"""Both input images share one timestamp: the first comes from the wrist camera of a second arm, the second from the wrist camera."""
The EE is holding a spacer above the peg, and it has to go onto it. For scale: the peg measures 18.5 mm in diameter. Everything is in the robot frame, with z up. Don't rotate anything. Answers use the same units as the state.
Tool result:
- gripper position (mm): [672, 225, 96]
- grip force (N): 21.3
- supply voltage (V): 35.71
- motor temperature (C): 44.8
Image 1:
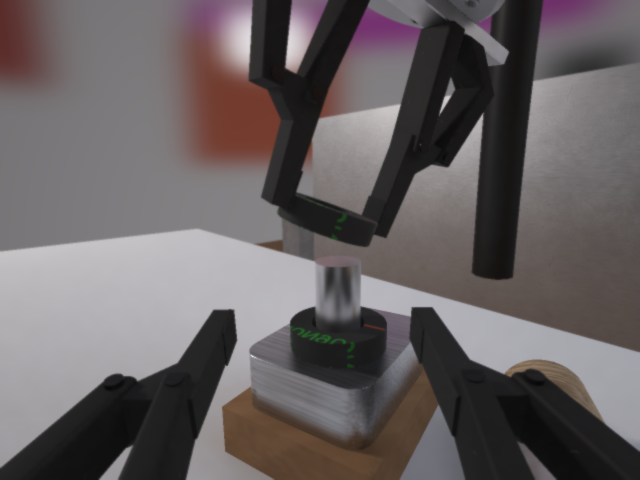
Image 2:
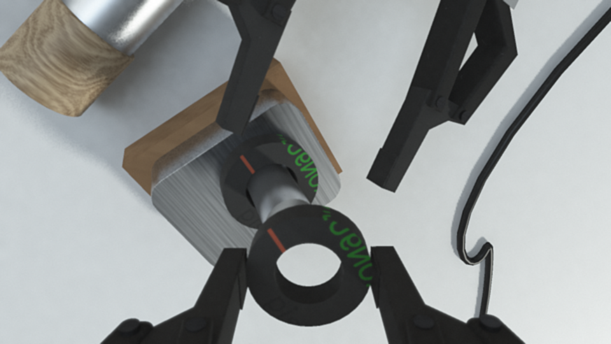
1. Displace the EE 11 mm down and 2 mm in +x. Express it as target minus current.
[2, 0, -11]
